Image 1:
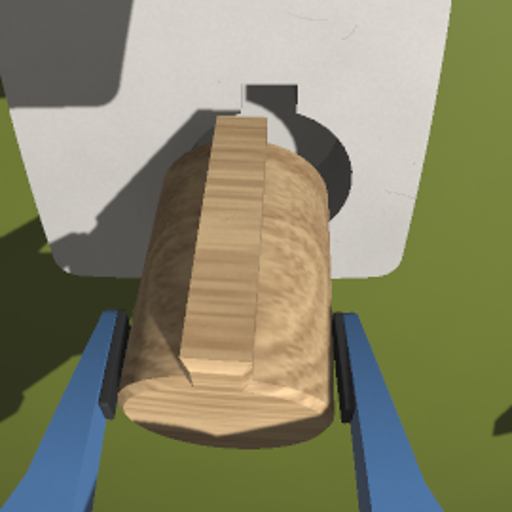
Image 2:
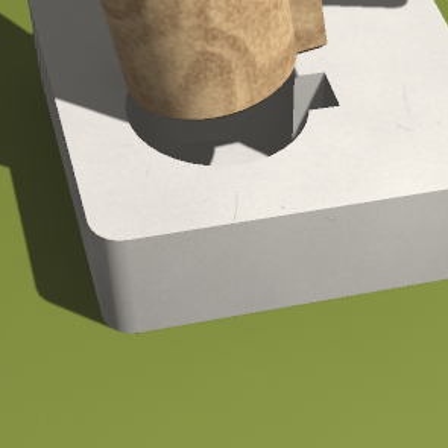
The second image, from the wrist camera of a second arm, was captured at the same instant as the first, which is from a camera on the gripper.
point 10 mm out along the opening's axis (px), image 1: (269, 214)
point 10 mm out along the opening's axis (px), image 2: (216, 57)
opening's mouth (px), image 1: (268, 183)
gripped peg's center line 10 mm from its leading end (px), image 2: (200, 19)
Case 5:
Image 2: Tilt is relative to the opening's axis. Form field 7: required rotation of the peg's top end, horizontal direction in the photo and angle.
Right, 10°
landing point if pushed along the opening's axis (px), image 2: (212, 89)
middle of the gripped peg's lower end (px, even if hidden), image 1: (244, 196)
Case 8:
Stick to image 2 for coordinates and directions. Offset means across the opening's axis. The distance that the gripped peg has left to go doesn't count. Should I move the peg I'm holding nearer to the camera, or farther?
I should move it nearer.
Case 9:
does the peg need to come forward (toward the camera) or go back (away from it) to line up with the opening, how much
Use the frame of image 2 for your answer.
forward, 4.7 mm
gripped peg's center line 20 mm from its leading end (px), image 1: (237, 280)
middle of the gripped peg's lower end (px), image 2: (212, 68)
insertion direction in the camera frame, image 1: [0.00, -0.55, 0.83]
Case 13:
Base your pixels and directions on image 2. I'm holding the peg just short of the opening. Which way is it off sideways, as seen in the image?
Left.
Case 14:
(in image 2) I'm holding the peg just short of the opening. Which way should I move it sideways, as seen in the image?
Right.
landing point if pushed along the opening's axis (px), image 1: (245, 182)
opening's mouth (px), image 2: (217, 104)
